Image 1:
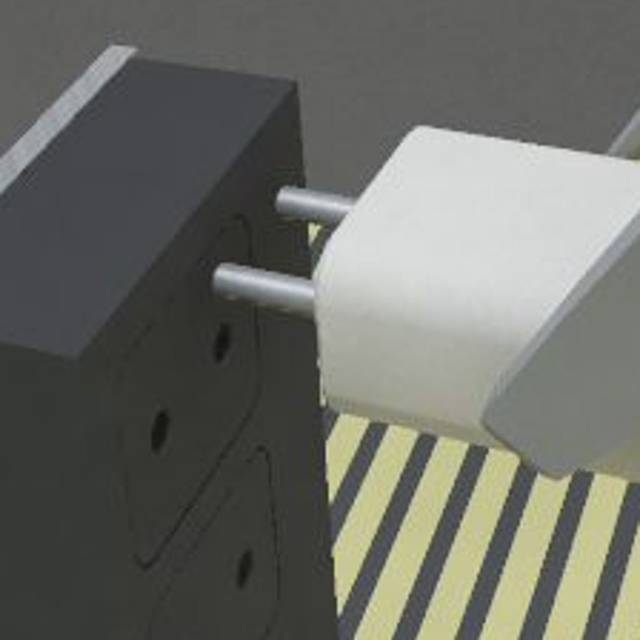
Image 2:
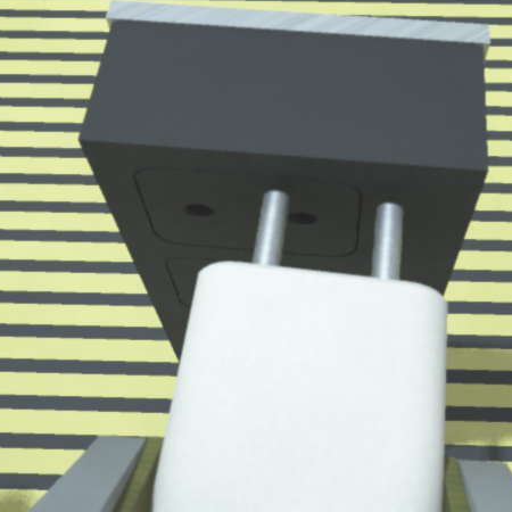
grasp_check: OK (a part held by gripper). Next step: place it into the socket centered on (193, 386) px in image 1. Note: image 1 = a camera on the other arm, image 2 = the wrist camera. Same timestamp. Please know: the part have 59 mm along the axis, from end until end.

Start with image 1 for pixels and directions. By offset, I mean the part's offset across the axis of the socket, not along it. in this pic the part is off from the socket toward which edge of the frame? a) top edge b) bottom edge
a
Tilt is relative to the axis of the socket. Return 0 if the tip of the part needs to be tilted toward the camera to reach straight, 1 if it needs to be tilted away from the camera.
0
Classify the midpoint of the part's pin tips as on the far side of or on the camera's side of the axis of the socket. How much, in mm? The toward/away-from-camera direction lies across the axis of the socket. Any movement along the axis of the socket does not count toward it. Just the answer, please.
far side, 3.7 mm
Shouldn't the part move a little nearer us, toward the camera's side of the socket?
Yes
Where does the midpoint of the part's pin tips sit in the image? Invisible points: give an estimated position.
(249, 239)
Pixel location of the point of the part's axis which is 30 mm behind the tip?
(471, 283)
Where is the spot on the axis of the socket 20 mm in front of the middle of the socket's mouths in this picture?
(342, 418)
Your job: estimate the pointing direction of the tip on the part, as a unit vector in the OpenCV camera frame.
[-0.88, -0.12, 0.46]
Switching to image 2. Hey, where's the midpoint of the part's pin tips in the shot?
(333, 201)
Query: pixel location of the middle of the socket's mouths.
(250, 215)
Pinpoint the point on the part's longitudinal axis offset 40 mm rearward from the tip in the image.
(303, 458)
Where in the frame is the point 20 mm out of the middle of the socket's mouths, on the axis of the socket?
(235, 323)
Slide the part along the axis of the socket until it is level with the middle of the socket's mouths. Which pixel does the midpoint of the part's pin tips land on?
(334, 188)
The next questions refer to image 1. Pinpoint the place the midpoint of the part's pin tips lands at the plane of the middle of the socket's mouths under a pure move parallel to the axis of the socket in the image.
(233, 236)
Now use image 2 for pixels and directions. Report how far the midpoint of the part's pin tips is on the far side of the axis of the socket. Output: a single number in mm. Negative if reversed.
-14.2
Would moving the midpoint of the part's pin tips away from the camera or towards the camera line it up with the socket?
away
